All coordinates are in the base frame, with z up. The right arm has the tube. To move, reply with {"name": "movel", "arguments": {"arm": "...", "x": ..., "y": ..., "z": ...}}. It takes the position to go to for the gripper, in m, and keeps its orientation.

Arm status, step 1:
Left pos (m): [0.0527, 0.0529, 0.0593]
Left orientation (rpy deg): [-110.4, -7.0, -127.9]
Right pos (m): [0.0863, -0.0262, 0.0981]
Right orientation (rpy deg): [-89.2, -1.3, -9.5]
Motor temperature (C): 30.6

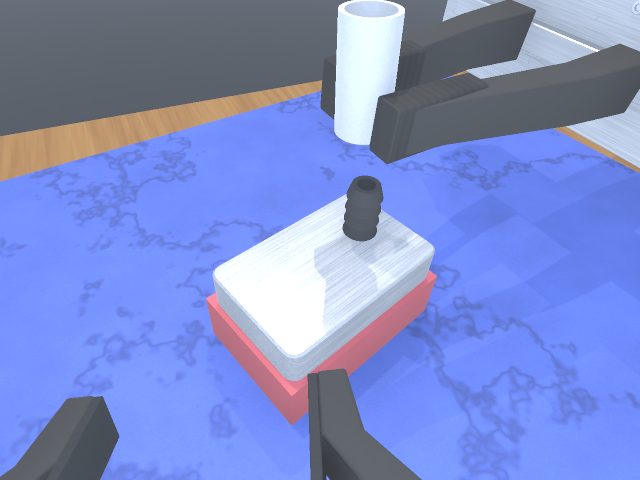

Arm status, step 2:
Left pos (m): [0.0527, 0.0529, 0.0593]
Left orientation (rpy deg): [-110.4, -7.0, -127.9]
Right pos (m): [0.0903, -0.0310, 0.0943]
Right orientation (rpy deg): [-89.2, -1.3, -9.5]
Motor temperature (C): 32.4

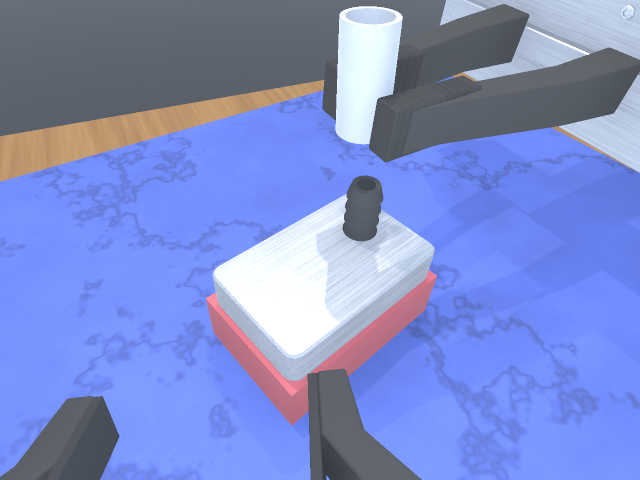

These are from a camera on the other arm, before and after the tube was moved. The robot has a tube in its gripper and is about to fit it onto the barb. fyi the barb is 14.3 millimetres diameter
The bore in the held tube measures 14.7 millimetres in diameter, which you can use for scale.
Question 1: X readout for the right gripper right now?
0.0903

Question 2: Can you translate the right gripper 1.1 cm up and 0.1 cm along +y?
{"name": "movel", "arguments": {"arm": "right", "x": 0.0903, "y": -0.0300, "z": 0.1053}}
